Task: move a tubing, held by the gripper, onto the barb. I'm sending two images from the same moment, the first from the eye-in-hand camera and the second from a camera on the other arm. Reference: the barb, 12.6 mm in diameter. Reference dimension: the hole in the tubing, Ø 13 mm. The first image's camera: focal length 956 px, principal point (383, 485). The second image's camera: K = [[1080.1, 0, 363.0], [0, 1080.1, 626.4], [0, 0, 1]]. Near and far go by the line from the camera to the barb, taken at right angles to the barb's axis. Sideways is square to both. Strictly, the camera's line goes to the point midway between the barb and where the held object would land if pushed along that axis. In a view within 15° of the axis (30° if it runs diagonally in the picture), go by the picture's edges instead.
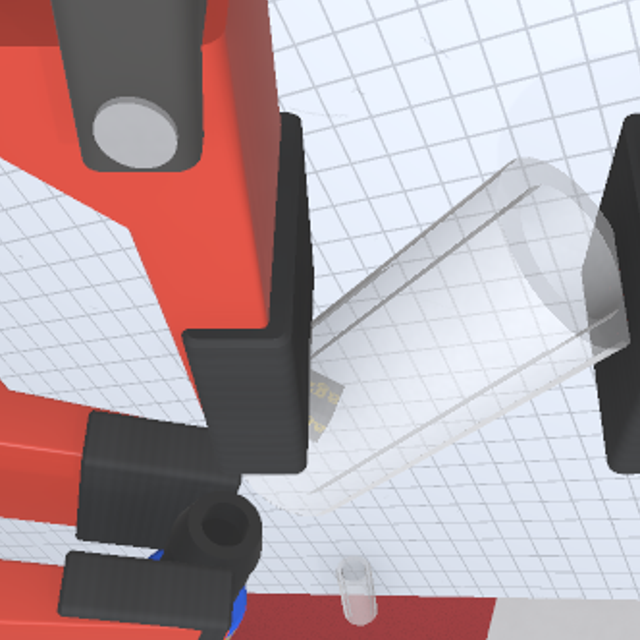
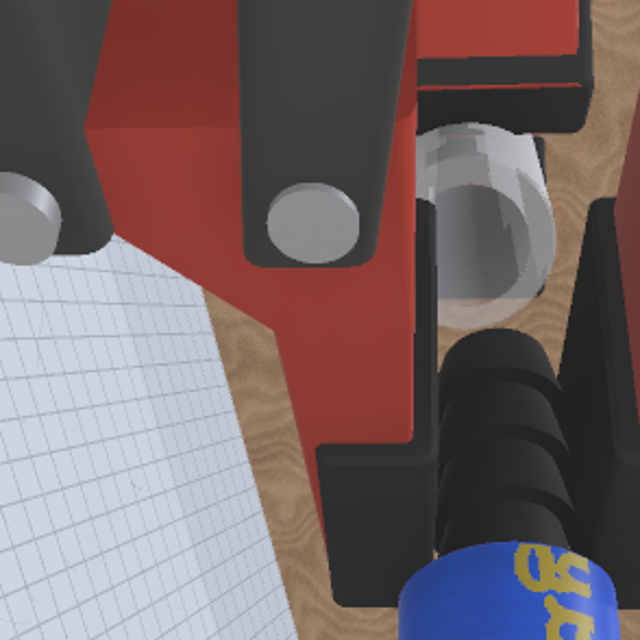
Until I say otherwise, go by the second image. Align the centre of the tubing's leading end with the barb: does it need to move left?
No

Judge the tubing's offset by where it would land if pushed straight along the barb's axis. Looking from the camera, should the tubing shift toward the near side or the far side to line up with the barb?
Near side

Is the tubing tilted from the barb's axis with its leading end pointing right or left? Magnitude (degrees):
1 deg right

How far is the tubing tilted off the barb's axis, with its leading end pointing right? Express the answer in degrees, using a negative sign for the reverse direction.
1

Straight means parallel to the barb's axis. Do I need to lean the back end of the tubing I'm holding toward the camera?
Yes.

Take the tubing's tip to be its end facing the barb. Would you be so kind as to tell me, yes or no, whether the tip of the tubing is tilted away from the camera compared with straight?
No
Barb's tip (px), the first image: (225, 524)
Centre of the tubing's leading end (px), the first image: (292, 441)
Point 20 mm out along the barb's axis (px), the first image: (261, 451)
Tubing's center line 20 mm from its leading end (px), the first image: (406, 364)
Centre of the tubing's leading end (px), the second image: (468, 247)
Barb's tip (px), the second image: (494, 367)
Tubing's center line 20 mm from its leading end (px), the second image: (462, 186)
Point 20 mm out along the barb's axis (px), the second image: (487, 222)
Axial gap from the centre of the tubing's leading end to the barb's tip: 20 mm
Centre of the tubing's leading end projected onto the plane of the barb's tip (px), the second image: (472, 392)
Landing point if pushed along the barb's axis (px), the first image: (252, 515)

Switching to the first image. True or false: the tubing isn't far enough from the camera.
False

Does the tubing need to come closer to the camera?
Yes.
